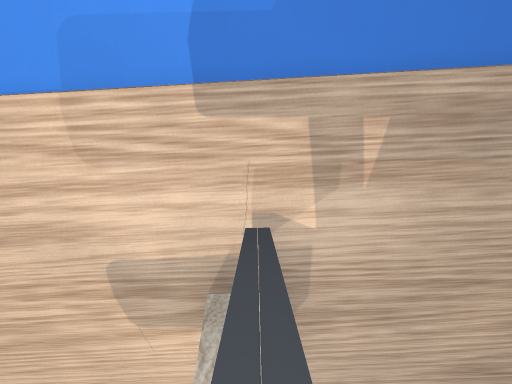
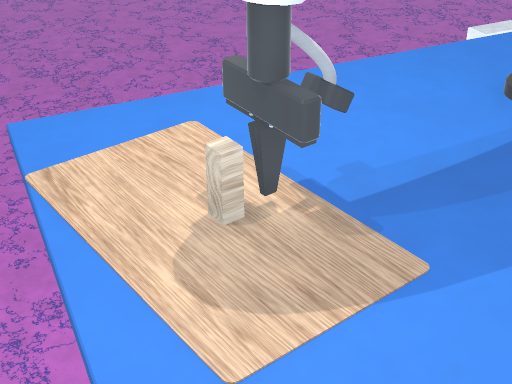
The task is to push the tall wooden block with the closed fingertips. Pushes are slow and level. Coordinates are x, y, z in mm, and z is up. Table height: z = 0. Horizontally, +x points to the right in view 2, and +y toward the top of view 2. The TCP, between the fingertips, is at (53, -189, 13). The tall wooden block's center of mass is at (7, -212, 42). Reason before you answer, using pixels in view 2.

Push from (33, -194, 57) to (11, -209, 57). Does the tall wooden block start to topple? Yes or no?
Center of mass: (224, 181)
Path: (249, 159) to (228, 167)
The push is 57 mm up, and the edge of the base is 13 mm past the center of mass.
Tipping takes table friction over about 0.2, and most tables have more.
Answer: Yes
